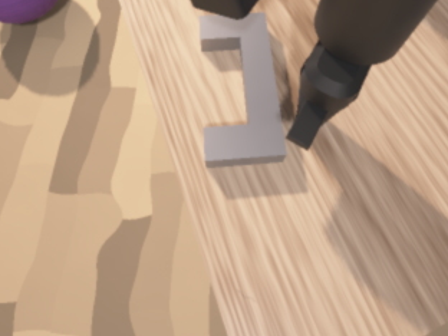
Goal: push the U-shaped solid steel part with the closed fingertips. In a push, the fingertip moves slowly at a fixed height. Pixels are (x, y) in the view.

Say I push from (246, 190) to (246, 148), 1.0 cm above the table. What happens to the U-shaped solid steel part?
It slides along with almost no turn.
